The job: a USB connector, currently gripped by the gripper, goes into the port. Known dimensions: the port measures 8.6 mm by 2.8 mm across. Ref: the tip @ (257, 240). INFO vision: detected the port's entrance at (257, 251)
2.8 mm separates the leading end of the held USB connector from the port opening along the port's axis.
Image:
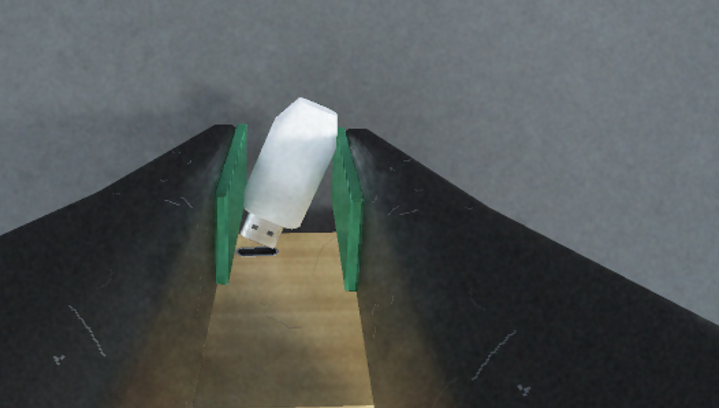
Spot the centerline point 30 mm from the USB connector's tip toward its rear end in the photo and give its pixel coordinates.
(311, 119)
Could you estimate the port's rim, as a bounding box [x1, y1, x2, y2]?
[238, 247, 276, 255]
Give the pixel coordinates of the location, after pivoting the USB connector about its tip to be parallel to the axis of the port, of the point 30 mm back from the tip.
(258, 110)
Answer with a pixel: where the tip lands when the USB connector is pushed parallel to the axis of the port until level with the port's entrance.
(256, 251)
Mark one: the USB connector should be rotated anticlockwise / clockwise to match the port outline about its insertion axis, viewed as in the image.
anticlockwise
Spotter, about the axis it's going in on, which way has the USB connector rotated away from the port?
Clockwise
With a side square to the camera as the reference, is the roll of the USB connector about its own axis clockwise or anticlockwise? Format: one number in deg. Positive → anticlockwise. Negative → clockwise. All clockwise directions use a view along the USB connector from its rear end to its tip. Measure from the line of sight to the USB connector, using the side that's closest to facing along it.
8
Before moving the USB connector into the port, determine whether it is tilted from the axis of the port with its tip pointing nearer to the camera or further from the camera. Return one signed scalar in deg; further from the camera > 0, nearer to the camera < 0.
-2
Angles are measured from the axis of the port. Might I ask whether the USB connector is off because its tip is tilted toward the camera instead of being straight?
Yes
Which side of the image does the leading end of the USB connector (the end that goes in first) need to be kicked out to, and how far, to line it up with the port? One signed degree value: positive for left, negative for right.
-22°
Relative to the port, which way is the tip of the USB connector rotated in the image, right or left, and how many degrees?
Left, 22 degrees
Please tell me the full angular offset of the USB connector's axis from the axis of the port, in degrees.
22°
